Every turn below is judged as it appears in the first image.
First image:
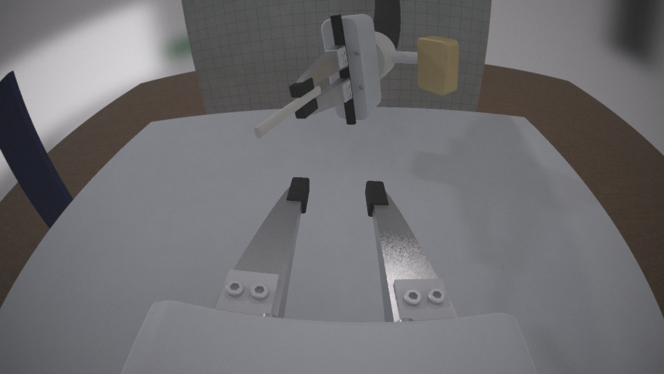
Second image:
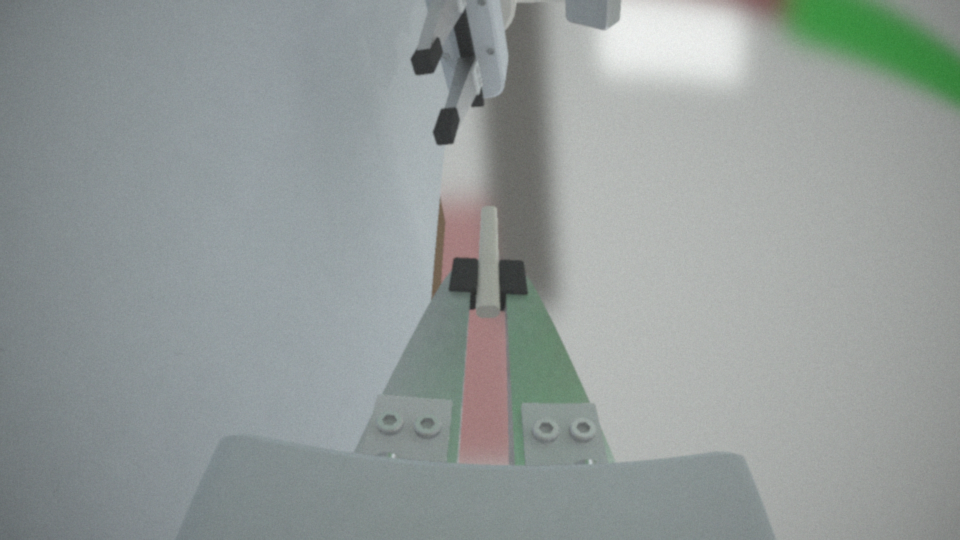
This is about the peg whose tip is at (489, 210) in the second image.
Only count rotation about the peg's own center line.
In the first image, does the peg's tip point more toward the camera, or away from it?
Toward
